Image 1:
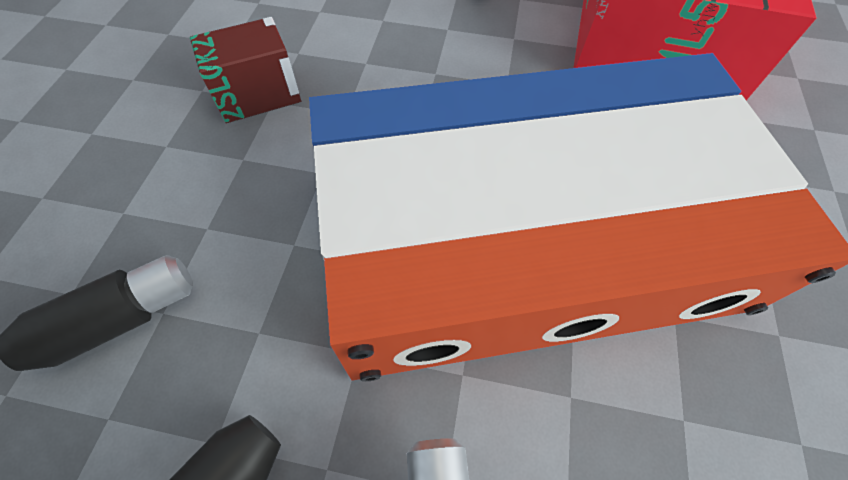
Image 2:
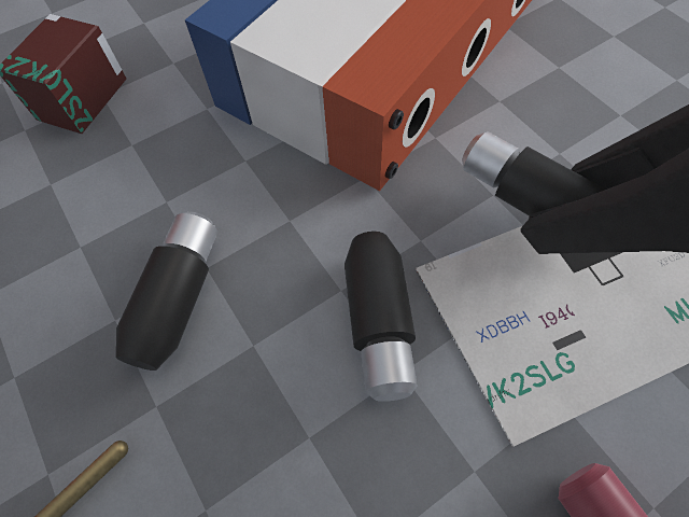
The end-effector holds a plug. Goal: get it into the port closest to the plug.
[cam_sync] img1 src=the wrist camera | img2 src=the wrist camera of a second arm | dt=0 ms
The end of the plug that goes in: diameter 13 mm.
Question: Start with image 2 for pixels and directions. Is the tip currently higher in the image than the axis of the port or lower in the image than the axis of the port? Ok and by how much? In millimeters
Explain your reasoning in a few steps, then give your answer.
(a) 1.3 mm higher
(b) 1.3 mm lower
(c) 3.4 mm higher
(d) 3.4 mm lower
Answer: Tip at [470, 148], port at [418, 118]
Gap along the axis ≈ 19.7 mm
Pushed straight in, it lands at [414, 121]
Its miss has a component of 4.5 px down in the image
Scale that way ≈ 3.36 px/mm
Offset = 4.5 / 3.36 = 1.3 mm
=> b
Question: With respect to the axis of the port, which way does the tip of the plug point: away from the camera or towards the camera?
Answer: Away
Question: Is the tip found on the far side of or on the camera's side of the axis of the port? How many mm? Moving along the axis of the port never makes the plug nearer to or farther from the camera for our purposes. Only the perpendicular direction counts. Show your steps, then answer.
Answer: Image 2: tip at [470, 148], port at [418, 118]
Image 1: tip at [435, 441], port at [432, 353]
Let g be the gap along the axis, d the offset away from image 2's camera, and s the offset downward in image 2
s ≈ 1.3 mm
In image 2 it looks 17.9 mm out along the axis: 0.96 g + 0.29 d = 17.9
In image 1 it looks -2.9 mm across the axis (right is positive): 0.59 d - 0.81 s = -2.9
Solving: g = 19.6 mm, d = -3.1 mm
=> Camera's side, 3.1 mm
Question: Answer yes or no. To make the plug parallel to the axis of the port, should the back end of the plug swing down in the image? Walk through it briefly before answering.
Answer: Tip at [470, 148]
20 mm back along its center line: [530, 182]
If it were straight, that would be at [533, 178]
The difference has a component of 4.9 px down in the image
At about 3.67 px/mm, that's 4.9 / 3.67 = 1.3 mm
Its back end leans asin(1.3 / 20) = 4° that way, so its tip points up in the image
=> No
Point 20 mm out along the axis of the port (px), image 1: [448, 440]
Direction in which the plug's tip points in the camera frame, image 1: [-0.08, -0.87, 0.48]
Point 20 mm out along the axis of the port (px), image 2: [475, 145]
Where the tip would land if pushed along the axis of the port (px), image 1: [420, 353]
